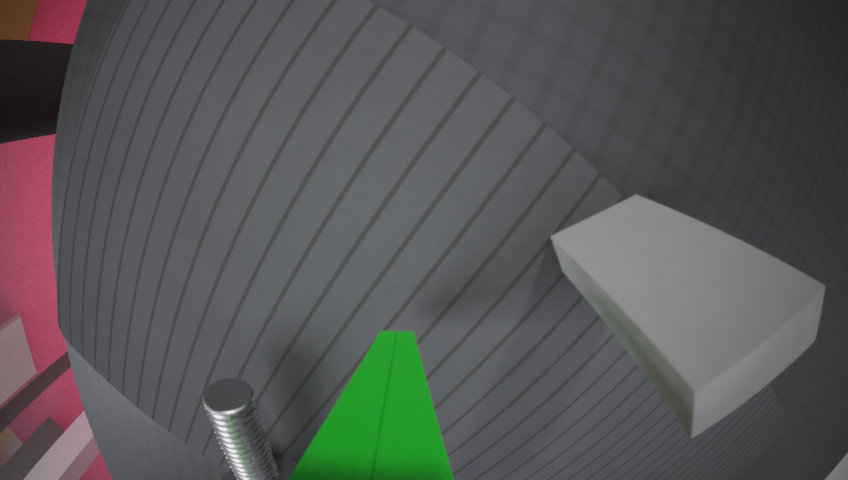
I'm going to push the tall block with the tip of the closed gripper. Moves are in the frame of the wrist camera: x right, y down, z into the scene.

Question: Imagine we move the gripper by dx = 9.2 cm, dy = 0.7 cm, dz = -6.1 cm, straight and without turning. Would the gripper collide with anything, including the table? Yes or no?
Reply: No

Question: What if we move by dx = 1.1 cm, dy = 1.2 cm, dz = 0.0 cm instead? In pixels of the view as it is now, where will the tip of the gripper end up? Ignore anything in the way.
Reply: (432, 376)

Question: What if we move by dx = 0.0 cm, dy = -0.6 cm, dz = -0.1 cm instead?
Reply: (397, 322)

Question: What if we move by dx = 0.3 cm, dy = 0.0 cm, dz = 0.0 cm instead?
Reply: (406, 340)
